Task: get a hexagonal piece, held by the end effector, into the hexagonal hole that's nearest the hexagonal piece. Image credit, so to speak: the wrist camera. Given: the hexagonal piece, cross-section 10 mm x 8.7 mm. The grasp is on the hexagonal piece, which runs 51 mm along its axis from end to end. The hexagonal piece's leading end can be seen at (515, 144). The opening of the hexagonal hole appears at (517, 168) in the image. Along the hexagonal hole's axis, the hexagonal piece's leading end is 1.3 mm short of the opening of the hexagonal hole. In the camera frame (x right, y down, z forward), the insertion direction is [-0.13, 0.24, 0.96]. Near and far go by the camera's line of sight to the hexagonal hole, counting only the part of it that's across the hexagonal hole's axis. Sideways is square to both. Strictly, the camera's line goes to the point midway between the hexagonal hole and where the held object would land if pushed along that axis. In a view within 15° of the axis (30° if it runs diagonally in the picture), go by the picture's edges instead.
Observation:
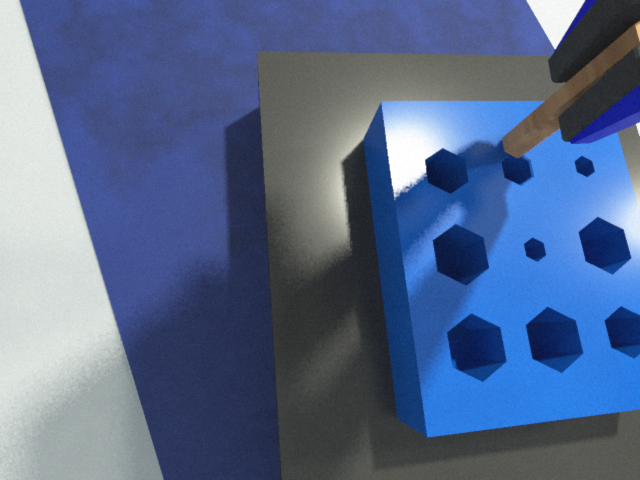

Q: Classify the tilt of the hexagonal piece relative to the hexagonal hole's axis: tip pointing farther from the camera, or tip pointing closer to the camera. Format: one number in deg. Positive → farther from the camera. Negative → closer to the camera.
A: 0

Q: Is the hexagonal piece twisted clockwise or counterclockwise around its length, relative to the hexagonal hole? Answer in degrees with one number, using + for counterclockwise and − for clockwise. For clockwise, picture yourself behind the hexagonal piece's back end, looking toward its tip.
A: -2

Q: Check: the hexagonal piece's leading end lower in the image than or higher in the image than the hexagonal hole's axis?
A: higher

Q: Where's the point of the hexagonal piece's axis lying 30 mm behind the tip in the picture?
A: (582, 91)

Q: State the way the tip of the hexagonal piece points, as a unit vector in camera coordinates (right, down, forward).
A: [-0.13, 0.24, 0.96]

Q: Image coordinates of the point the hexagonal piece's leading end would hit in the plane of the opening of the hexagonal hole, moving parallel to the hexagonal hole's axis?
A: (512, 146)

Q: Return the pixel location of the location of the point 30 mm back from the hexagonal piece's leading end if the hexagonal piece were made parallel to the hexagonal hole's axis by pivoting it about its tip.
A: (582, 91)
